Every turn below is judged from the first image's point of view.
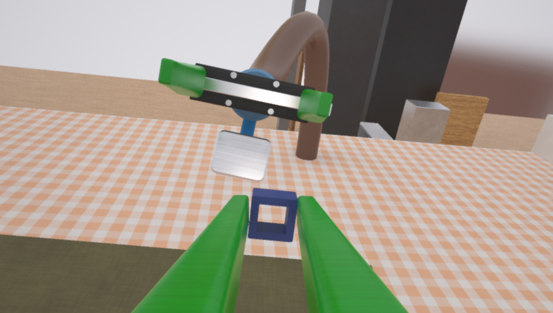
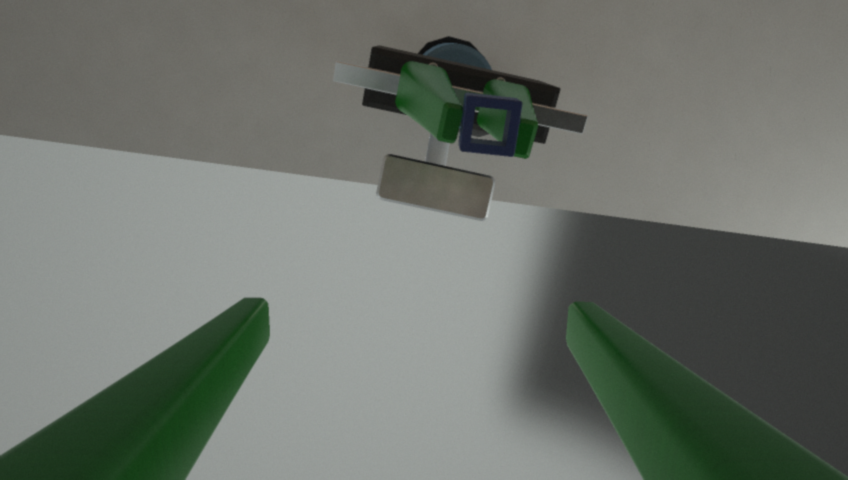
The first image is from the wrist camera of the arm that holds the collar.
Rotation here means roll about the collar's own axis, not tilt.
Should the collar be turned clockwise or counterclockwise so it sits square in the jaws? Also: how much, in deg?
counterclockwise, 6 degrees

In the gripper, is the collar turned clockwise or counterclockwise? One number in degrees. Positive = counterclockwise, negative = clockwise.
-6
